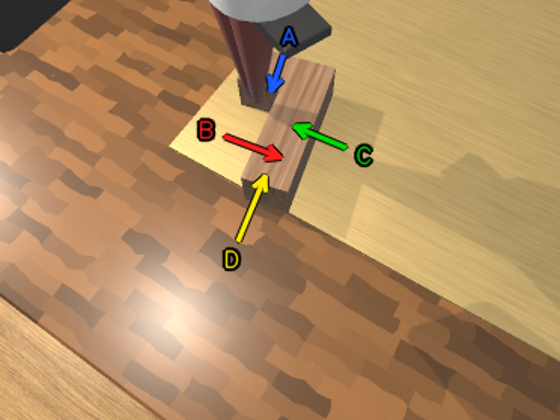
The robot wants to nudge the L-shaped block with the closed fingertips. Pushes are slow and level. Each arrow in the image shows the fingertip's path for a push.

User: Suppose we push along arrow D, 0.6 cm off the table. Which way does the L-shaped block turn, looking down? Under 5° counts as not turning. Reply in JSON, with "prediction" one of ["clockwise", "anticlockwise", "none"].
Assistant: {"prediction": "none"}
